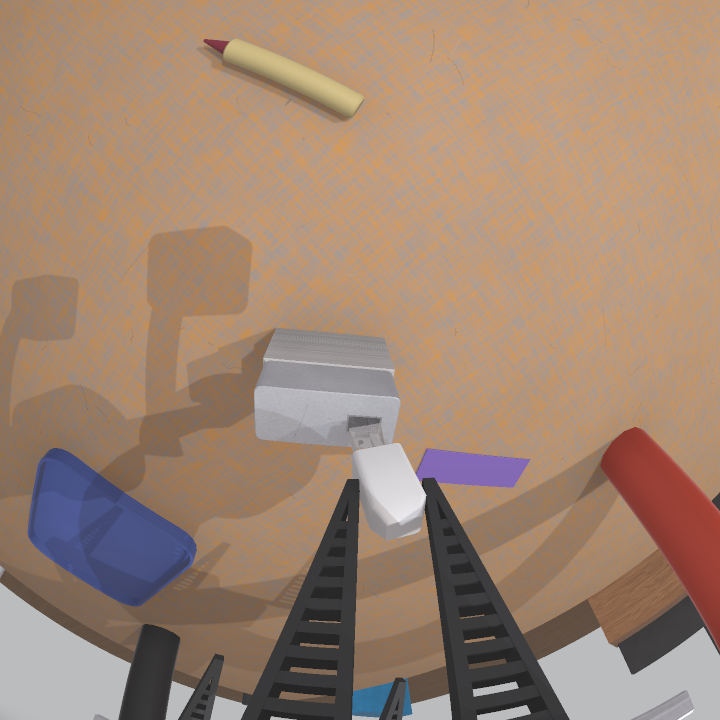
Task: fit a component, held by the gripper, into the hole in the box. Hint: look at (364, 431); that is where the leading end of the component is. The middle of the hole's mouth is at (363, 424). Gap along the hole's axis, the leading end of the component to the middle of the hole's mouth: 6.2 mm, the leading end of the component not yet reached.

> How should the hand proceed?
Tilt the component's rear end 10.5° left and 7.1° toward the camera, pivoting on its tip. Twist it 8.0° clockwise, as seen from its rear end. Shift the component 1.2 mm away from the camera. Then guide it straight in.

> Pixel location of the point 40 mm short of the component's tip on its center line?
(399, 518)

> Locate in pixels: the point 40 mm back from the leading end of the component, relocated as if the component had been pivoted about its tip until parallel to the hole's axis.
(374, 513)

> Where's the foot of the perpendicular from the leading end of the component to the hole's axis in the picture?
(364, 434)

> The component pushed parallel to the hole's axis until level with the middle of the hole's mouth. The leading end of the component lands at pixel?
(363, 422)
